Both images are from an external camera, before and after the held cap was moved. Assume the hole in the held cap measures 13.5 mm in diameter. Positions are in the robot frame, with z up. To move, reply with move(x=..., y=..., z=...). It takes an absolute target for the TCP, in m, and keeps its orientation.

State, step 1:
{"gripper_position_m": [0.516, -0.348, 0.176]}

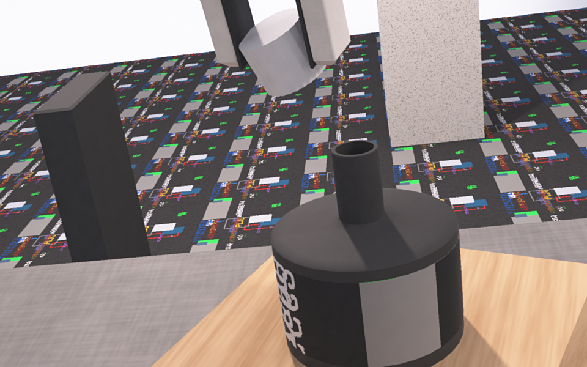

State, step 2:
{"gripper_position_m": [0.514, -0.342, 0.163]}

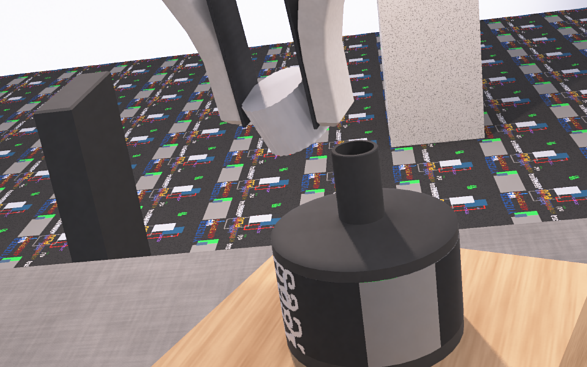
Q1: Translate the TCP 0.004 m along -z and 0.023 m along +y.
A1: move(x=0.514, y=-0.319, z=0.159)
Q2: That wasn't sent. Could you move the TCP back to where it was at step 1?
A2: move(x=0.516, y=-0.348, z=0.176)
